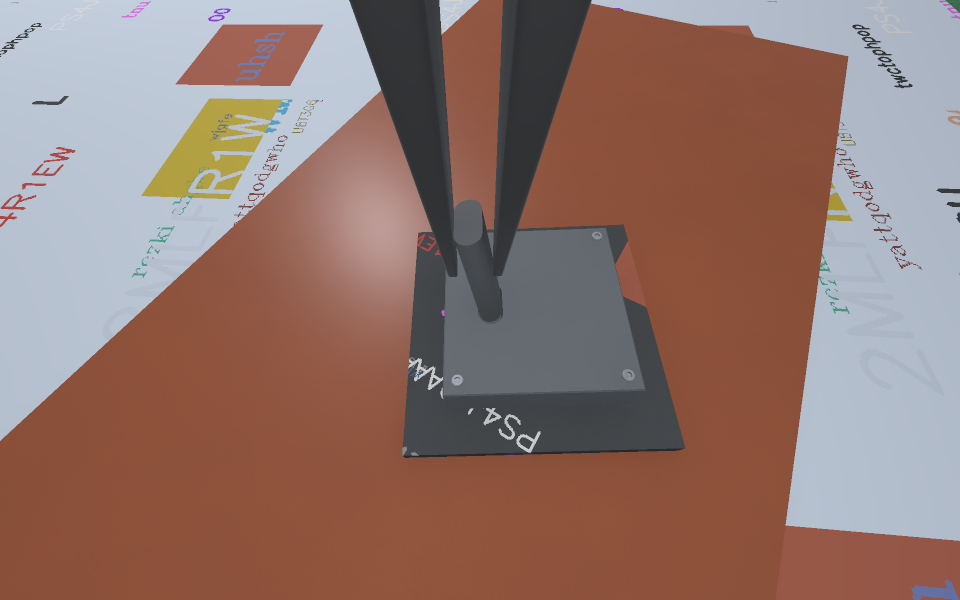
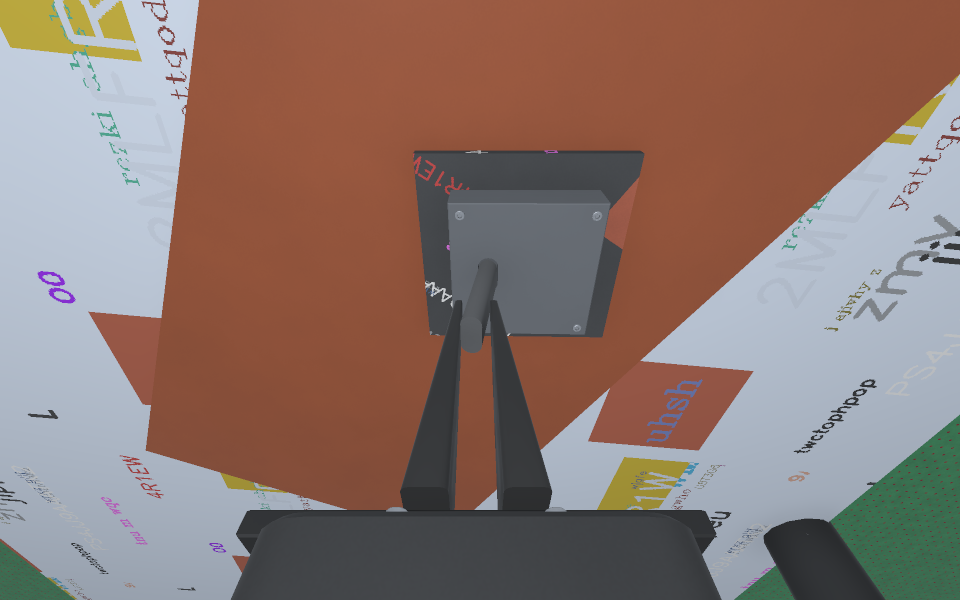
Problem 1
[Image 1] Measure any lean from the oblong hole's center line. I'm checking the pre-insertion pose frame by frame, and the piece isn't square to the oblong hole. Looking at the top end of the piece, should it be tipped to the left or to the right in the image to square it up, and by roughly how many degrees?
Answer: To the right, about 8°
